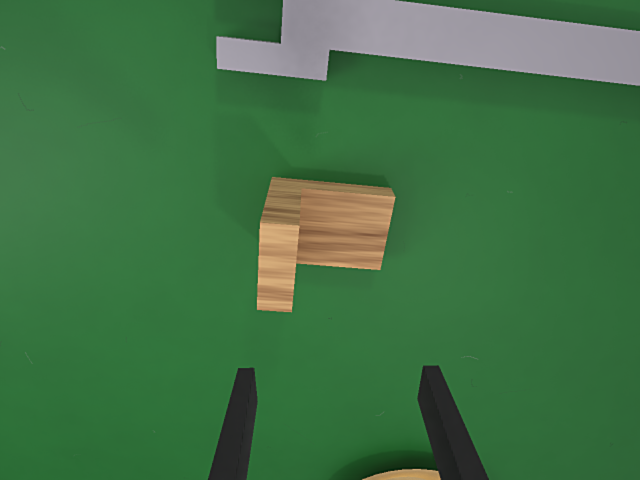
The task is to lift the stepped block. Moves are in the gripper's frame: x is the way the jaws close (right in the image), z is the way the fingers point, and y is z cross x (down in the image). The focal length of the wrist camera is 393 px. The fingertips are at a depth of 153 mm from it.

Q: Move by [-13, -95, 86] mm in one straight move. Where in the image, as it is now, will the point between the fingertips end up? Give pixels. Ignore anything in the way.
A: [303, 95]

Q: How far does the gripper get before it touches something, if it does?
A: All the way
